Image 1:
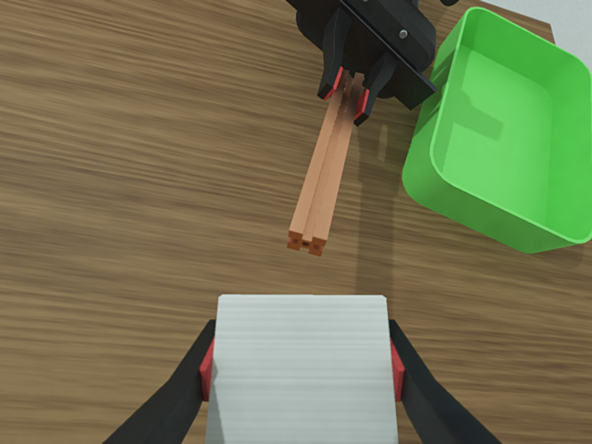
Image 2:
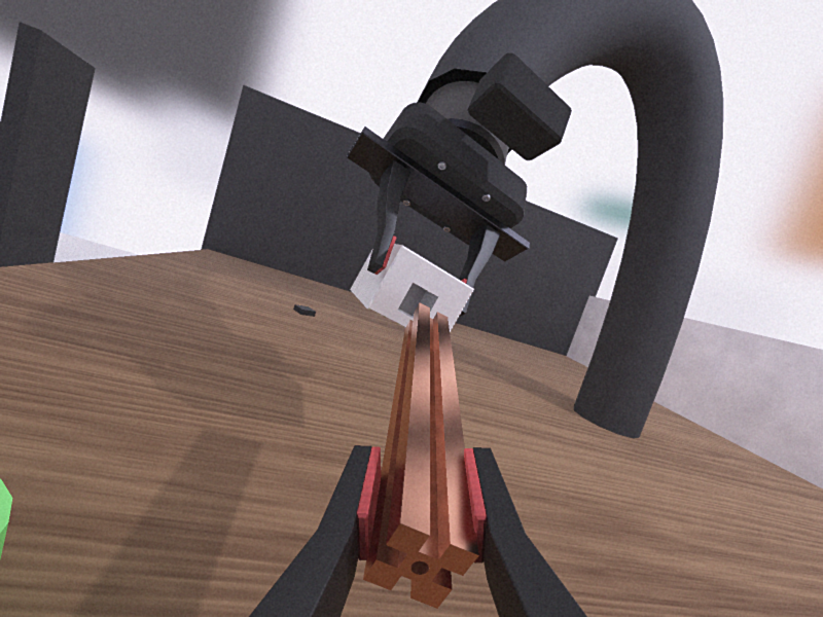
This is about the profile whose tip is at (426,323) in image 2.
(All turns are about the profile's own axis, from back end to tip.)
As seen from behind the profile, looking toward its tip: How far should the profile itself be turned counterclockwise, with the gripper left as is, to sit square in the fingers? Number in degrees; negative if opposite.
27
